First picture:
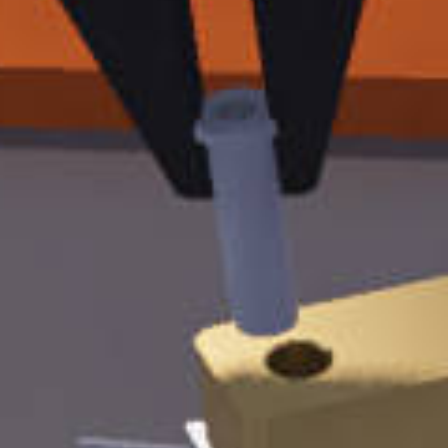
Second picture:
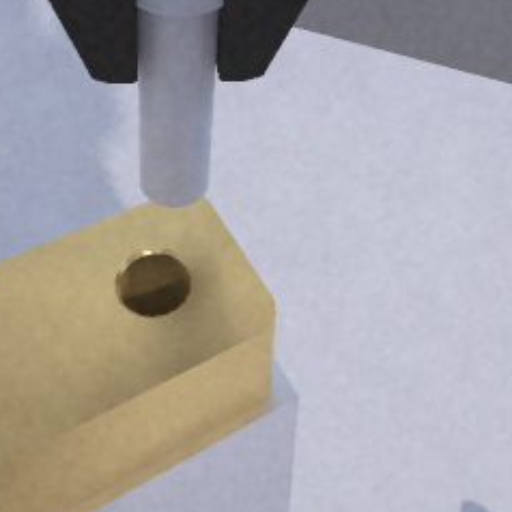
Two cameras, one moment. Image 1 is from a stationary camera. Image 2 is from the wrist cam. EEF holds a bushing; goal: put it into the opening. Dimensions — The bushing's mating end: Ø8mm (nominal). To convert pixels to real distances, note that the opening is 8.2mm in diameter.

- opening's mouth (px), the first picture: [298, 358]
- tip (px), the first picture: [266, 320]
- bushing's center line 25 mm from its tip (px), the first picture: [239, 139]
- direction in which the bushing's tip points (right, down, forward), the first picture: [0.03, 0.74, 0.67]
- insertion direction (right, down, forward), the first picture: [-0.02, 0.74, 0.67]
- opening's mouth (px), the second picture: [154, 281]
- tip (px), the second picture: [174, 180]
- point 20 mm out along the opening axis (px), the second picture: [143, 157]
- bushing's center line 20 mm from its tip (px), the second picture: [177, 41]
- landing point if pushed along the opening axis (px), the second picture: [177, 234]
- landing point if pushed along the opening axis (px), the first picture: [272, 386]
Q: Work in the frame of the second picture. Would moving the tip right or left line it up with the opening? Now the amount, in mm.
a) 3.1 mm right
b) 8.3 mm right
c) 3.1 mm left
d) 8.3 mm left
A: c
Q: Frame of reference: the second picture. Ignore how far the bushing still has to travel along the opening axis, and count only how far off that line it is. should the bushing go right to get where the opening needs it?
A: no
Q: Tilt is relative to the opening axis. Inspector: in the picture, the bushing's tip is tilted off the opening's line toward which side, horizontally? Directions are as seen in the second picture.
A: Left
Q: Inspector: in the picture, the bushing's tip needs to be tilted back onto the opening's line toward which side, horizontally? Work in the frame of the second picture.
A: Right
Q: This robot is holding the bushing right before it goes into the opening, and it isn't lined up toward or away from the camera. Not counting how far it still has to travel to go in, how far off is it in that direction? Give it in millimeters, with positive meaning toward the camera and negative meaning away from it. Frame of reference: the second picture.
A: -6.1 mm
